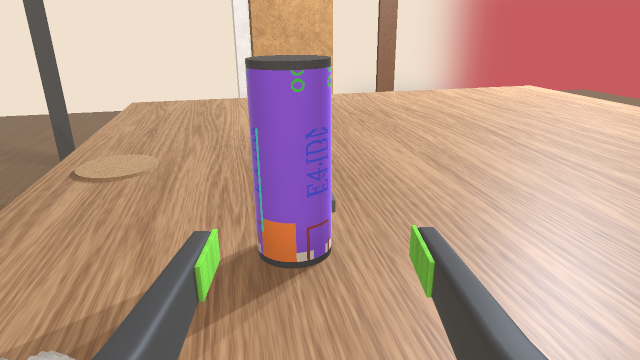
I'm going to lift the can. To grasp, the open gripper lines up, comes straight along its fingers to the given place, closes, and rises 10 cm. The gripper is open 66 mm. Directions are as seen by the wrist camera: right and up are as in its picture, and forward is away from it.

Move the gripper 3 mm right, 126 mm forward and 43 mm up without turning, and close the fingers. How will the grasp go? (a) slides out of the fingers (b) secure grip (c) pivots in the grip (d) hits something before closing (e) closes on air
d

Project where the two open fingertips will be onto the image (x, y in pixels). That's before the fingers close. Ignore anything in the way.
(270, 146) and (373, 145)
